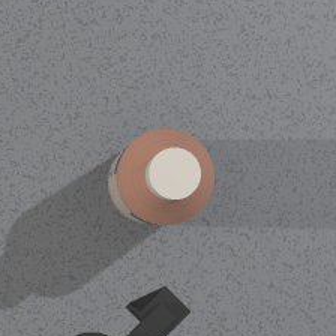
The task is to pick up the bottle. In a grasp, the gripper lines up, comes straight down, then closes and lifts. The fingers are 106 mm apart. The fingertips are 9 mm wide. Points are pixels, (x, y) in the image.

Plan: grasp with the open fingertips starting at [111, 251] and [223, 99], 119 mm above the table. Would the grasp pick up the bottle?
Yes
